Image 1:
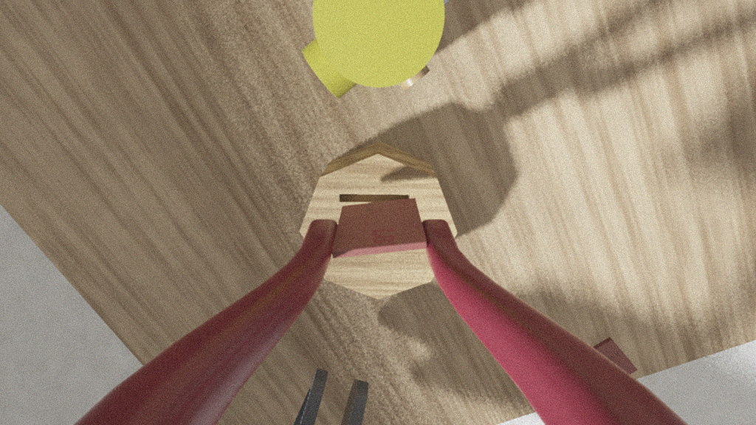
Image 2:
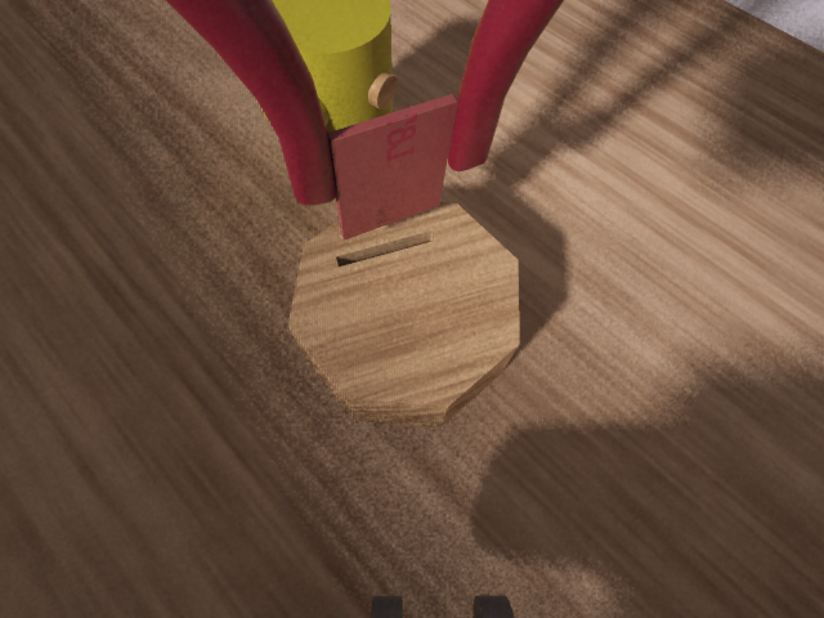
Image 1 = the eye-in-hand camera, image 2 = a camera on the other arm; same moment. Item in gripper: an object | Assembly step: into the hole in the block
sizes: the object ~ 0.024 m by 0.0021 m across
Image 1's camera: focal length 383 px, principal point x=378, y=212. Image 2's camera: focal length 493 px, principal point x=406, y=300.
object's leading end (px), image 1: x=379, y=204
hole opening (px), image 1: x=374, y=198
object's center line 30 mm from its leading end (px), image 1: x=379, y=246
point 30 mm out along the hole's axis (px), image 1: x=370, y=232
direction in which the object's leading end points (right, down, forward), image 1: [0.00, -0.38, 0.93]
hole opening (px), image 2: x=385, y=248
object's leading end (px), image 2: x=391, y=219
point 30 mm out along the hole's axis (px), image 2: x=381, y=168
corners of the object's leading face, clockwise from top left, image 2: x=340, y=233, x=435, y=199, x=439, y=206, x=344, y=240
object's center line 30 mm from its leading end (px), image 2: x=393, y=124
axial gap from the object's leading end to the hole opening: 10.0 mm
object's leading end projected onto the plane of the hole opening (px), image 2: x=391, y=242
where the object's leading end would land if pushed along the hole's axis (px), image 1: x=379, y=195

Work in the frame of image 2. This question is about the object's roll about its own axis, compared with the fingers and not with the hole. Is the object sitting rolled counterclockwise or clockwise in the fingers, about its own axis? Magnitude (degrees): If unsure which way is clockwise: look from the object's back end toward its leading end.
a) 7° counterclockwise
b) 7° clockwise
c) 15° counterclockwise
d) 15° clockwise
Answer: a

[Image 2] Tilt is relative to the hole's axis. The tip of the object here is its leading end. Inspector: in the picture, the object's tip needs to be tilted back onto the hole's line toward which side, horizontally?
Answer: Right

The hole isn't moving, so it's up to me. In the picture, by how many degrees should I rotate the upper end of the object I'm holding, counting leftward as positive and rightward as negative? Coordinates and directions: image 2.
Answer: 2°

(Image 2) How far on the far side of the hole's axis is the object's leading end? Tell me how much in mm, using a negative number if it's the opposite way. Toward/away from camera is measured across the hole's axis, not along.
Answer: 1.7

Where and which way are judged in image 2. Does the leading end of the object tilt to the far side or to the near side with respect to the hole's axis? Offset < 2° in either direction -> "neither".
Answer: neither

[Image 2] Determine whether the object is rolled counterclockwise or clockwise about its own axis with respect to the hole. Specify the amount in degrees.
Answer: counterclockwise, 7°

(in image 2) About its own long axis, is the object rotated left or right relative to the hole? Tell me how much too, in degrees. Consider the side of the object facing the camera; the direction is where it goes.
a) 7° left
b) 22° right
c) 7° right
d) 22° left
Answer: c
